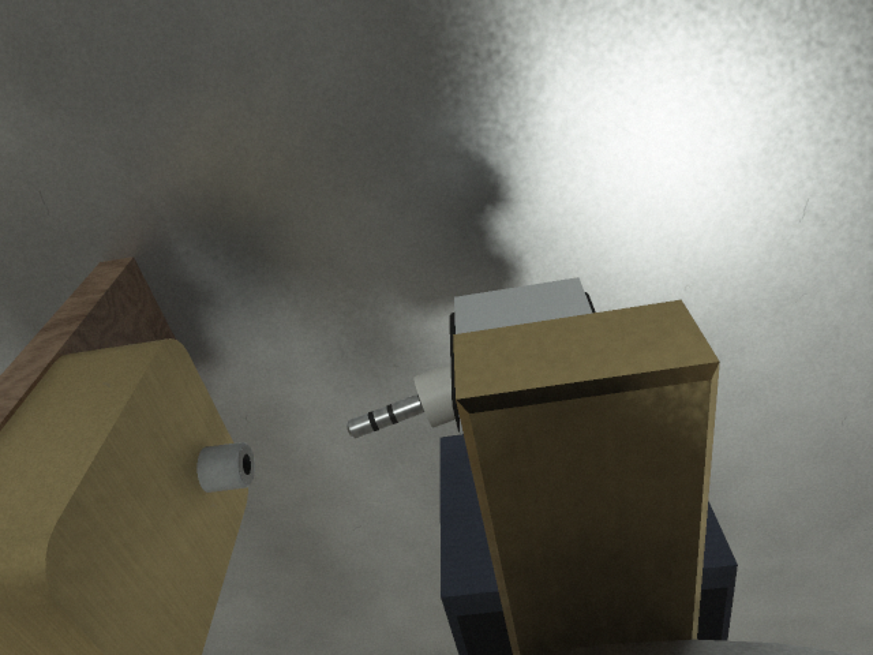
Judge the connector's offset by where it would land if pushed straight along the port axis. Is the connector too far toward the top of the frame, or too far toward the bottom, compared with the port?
Too far toward the top
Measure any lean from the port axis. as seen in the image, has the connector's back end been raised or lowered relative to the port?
it's been raised.
